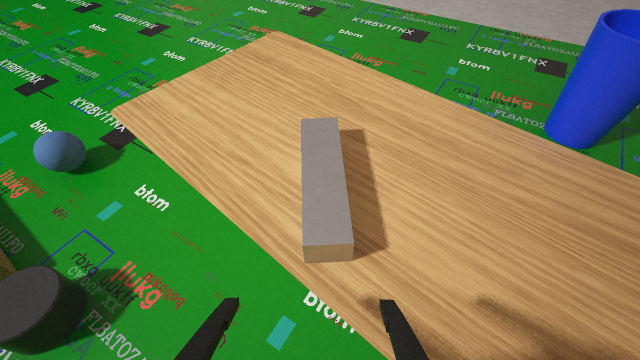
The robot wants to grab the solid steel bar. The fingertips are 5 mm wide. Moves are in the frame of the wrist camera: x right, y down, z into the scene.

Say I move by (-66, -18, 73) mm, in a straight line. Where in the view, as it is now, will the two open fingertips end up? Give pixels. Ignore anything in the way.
(175, 238) and (269, 238)

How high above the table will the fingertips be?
28 mm

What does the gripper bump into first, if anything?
Nothing
